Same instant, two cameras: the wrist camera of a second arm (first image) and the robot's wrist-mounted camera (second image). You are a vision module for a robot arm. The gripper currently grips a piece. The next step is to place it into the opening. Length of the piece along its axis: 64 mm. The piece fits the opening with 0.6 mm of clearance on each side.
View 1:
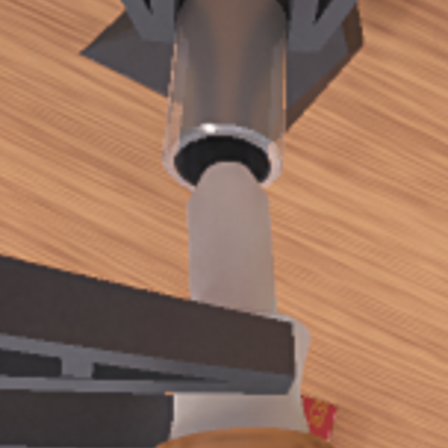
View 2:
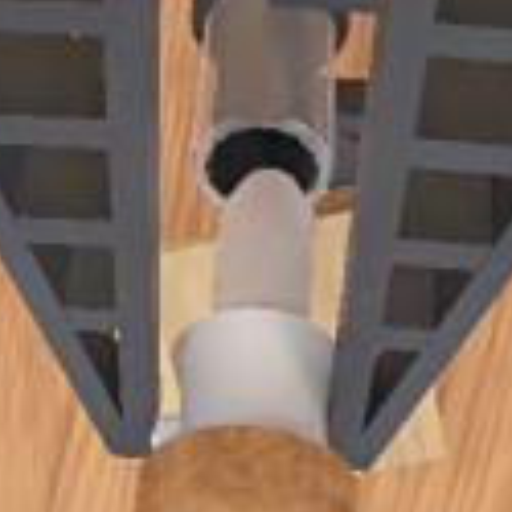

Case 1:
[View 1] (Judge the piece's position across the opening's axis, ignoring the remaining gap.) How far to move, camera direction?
0.7 mm away from the camera.

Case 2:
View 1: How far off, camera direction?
0.7 mm too close to the camera.

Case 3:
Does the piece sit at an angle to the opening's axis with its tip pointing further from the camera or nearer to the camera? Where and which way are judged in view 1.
nearer

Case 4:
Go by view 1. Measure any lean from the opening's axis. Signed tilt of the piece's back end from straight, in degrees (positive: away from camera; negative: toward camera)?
+2°

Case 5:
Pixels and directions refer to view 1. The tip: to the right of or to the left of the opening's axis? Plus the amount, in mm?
0.5 mm right

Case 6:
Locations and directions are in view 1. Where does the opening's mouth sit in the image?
[222, 165]

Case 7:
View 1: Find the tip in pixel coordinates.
[227, 174]

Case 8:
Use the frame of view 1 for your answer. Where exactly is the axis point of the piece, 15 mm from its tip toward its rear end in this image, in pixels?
[233, 308]

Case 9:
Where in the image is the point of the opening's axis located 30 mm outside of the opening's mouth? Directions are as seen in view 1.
[204, 441]

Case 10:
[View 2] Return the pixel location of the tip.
[269, 187]

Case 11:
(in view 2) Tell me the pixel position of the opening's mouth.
[261, 170]

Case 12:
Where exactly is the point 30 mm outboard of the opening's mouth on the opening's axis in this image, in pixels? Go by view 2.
[246, 442]

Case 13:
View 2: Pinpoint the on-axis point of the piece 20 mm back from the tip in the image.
[256, 376]

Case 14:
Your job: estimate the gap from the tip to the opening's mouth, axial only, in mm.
1.7

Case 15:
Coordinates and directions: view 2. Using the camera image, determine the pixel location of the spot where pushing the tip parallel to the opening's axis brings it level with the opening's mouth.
[270, 174]

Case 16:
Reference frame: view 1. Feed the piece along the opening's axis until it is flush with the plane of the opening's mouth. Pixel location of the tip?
[228, 161]
